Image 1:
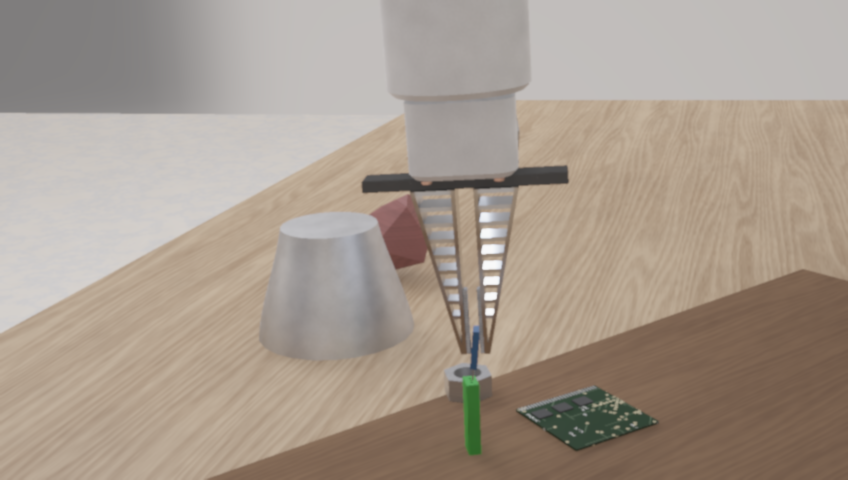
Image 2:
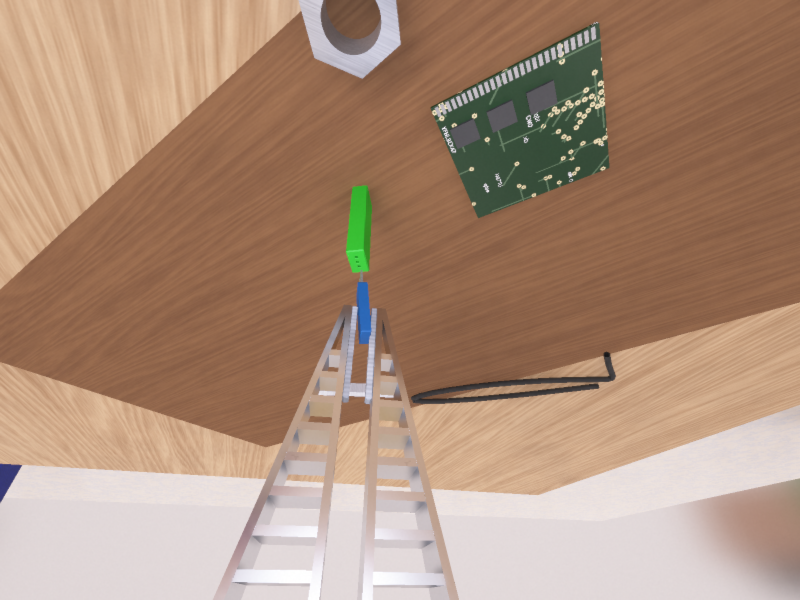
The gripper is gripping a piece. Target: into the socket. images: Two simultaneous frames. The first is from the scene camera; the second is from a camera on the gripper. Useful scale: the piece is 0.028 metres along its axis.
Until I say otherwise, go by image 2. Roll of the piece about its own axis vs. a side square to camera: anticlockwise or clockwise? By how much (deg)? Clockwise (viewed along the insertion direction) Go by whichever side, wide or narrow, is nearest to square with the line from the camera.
clockwise, 6 degrees
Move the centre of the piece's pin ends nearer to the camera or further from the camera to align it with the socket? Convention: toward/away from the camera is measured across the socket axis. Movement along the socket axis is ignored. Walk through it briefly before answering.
Image 2: tip at [360, 275], socket at [357, 262]
Image 1: tip at [473, 378], socket at [470, 380]
Let g be the gap along the axis, d the offset away from image 2's camera, and s the offset to the right in image 2
s ≈ 1.4 mm
In image 2 it looks 4.8 mm out along the axis: 0.72 g + 0.7 d = 4.8
In image 1 it looks 1.2 mm out along the axis: 0.91 g - 0.42 d - 0.03 s = 1.2
Solving: g = 3.1 mm, d = 3.7 mm
Answer: nearer
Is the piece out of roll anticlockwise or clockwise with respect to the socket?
clockwise
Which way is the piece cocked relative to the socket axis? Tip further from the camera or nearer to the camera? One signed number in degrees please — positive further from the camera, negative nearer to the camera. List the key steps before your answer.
If it were straight, the piece would be seen about 48° from end-on
It's seen about 50° from end-on
Its rear end leans 50 - 48 = 2° further from the camera, so its tip points nearer to the camera
Answer: -2
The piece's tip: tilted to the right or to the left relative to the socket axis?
left
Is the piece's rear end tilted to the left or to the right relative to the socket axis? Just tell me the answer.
right
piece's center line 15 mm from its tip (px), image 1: [474, 351]
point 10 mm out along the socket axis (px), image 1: [470, 362]
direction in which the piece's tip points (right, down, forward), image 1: [-0.05, 0.94, 0.33]
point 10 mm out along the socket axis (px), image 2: [356, 282]
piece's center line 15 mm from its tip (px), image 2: [363, 307]
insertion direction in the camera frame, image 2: [-0.02, -0.78, 0.62]
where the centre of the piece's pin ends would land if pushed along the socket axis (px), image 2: [361, 269]
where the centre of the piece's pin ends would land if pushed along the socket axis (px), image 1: [473, 383]
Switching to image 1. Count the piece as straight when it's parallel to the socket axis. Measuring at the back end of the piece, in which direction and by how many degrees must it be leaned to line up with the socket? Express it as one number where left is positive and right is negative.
+6°
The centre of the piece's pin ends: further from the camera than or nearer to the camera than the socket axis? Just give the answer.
nearer
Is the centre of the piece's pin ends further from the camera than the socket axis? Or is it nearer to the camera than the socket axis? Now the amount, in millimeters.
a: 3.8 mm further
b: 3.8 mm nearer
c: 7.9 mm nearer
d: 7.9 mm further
b
